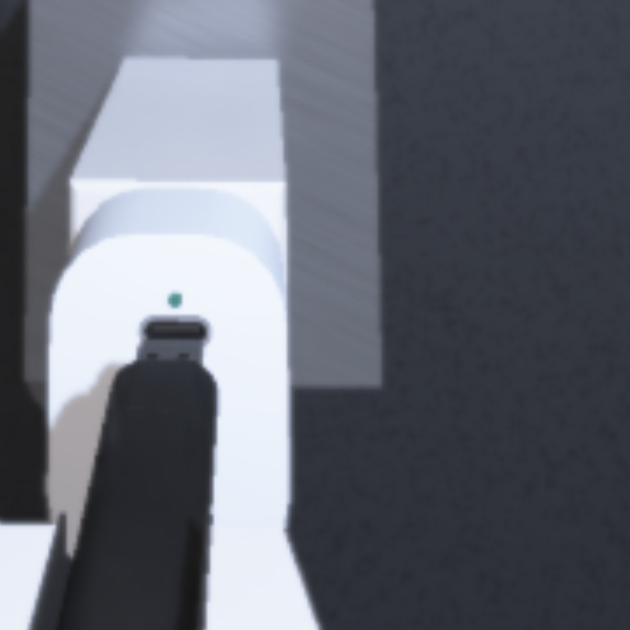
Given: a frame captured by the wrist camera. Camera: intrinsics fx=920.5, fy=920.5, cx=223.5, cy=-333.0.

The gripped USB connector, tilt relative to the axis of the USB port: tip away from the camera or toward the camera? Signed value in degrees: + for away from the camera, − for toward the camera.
-3
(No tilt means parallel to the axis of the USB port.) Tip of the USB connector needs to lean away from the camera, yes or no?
Yes
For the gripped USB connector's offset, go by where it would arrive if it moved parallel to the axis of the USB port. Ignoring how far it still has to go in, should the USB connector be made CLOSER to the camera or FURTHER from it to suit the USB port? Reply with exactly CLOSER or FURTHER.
FURTHER
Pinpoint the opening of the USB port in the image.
(175, 331)
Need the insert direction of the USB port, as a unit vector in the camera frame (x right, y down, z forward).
[0.04, 0.10, 0.99]
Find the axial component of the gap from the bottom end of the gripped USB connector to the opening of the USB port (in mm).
14
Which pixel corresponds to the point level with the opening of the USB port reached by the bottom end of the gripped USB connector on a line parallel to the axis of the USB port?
(180, 284)
